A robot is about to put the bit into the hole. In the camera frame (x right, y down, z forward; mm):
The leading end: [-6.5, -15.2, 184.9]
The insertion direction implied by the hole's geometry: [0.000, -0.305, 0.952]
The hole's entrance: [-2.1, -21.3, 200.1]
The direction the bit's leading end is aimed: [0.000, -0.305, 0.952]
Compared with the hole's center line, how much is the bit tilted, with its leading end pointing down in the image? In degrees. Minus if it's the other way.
0
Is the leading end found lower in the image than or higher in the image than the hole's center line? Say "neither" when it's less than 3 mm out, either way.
neither
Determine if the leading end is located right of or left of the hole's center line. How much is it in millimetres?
Left, 4.4 mm
